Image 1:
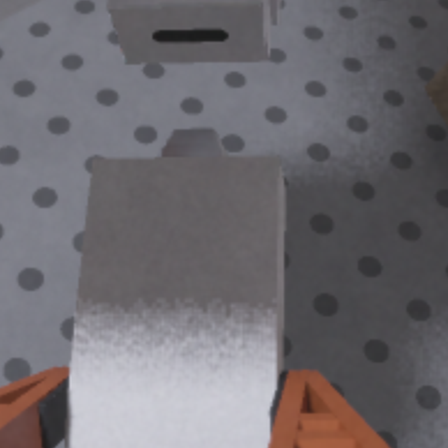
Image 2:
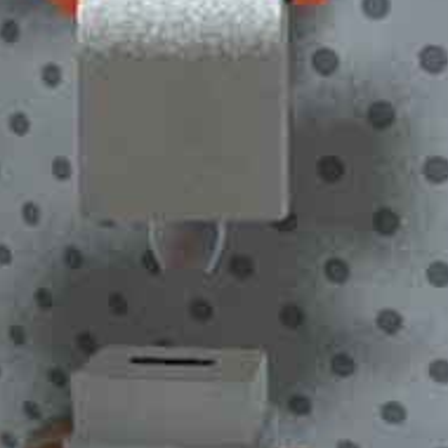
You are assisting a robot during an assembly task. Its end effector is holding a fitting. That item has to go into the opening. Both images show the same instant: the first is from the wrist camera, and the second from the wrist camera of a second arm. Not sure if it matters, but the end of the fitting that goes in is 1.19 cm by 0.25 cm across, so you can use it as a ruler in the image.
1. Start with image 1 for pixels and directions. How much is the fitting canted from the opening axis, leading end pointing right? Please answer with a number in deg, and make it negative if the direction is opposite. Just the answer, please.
-1
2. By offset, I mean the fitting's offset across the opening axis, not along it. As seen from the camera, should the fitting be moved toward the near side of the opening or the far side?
near
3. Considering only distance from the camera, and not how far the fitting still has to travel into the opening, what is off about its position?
It is too far from the camera
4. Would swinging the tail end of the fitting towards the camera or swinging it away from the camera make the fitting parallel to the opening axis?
towards
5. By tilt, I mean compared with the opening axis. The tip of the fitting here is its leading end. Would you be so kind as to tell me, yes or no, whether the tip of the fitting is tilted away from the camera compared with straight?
No
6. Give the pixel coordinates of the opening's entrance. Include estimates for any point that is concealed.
(189, 36)
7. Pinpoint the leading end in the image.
(194, 130)
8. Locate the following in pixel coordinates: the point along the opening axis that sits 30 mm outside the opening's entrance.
(173, 200)
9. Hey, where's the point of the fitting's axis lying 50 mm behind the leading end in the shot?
(176, 431)
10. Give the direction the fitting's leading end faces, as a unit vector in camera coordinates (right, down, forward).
[-0.01, -0.88, 0.48]
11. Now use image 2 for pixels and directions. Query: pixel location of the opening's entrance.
(171, 361)
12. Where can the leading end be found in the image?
(187, 270)
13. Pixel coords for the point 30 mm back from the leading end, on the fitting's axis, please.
(184, 72)
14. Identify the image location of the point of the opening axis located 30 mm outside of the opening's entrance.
(163, 148)
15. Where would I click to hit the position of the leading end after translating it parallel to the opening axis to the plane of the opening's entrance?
(189, 340)
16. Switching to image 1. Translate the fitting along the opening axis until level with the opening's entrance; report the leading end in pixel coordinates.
(199, 77)
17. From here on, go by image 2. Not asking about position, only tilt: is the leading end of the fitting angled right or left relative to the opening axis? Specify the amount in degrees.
left, 1°
